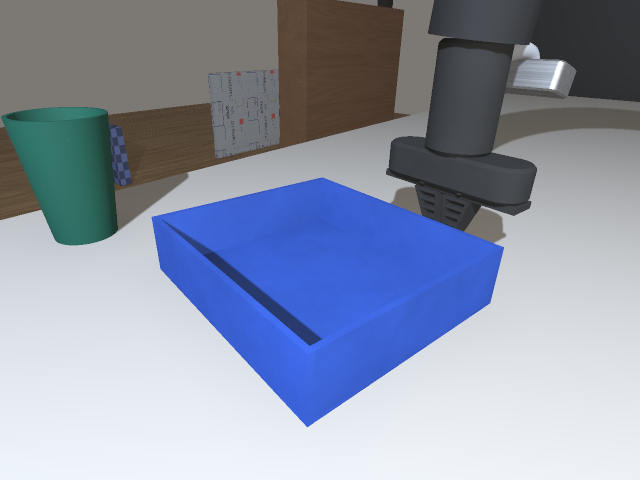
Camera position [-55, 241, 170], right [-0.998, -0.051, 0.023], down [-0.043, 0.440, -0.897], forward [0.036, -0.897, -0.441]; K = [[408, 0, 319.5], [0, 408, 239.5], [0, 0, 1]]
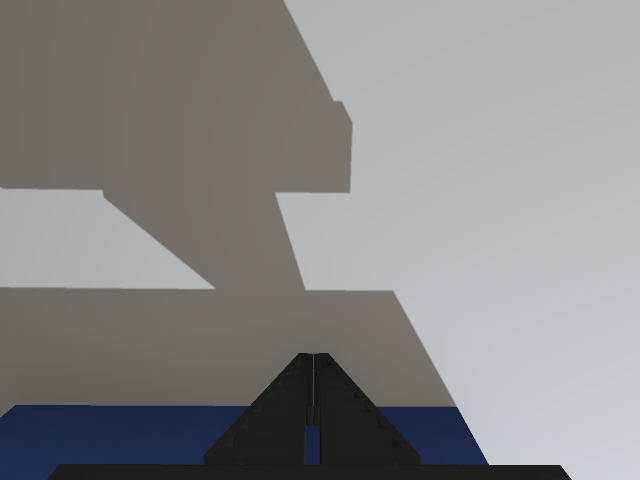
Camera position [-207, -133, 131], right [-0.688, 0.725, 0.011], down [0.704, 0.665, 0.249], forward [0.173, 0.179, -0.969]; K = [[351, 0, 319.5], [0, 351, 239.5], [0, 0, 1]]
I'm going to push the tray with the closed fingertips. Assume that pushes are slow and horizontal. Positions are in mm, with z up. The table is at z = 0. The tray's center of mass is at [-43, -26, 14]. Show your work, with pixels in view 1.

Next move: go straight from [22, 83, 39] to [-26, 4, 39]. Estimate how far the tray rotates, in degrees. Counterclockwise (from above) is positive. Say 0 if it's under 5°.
Center of mass: [317, 269]
Path: [175, 330] to [291, 257]
Looking along the push, its line passes 1 mm right of the center of mass.
That leaves almost no lever to turn it.
Answer: 0
